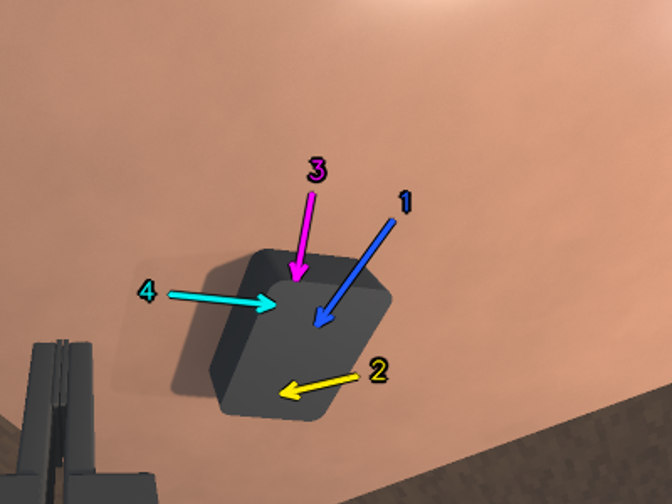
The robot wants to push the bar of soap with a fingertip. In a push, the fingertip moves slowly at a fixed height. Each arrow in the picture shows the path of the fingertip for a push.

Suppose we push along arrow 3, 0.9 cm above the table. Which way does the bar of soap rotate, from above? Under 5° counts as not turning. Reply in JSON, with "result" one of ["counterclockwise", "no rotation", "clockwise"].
{"result": "no rotation"}

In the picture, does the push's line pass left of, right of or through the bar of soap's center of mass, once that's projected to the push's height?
Through it

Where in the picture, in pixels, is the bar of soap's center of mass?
(289, 340)

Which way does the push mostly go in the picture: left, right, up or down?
down

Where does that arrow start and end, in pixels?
From (312, 194) to (296, 278)
